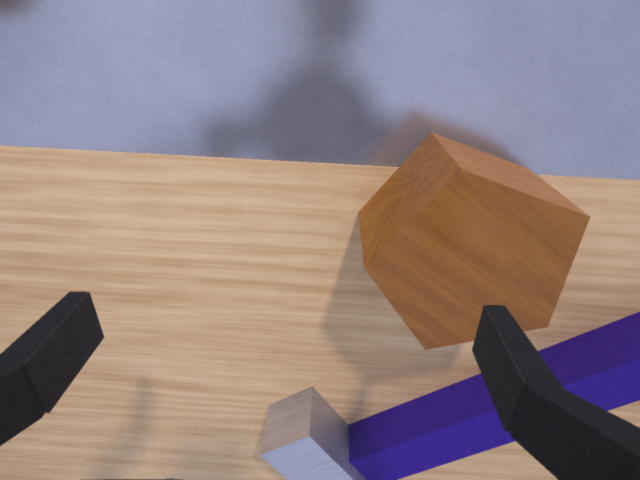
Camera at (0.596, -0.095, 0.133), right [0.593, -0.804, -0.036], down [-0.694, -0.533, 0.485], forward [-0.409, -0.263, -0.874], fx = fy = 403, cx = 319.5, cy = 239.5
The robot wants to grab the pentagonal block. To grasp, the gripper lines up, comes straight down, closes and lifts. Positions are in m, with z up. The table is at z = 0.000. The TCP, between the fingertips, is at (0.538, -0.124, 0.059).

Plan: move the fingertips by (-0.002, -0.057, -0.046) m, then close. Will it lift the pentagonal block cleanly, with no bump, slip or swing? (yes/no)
no

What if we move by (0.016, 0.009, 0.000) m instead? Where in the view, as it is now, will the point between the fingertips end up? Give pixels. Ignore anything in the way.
(294, 255)

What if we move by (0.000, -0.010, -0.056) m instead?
(325, 233)

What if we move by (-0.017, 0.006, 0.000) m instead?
(225, 351)

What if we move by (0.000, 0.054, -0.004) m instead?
(73, 186)

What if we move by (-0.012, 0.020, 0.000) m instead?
(187, 313)

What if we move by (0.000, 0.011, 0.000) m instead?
(244, 298)

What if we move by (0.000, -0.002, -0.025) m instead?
(299, 268)

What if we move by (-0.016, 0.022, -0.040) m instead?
(215, 237)
